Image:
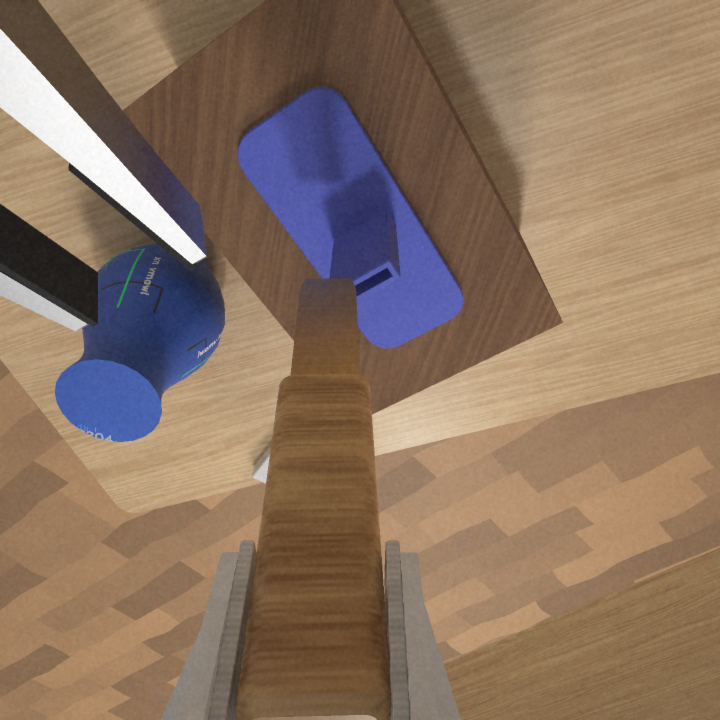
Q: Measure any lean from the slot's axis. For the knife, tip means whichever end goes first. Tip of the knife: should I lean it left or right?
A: Right.
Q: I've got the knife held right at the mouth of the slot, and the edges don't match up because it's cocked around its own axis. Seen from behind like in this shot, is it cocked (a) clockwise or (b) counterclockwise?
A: a
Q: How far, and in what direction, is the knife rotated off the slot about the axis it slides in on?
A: 32.4 degrees clockwise
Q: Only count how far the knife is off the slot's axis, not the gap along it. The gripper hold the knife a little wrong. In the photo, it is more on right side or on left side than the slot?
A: Left side
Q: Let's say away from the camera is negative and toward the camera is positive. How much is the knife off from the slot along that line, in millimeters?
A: +2.5 mm
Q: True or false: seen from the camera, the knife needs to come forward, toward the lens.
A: False
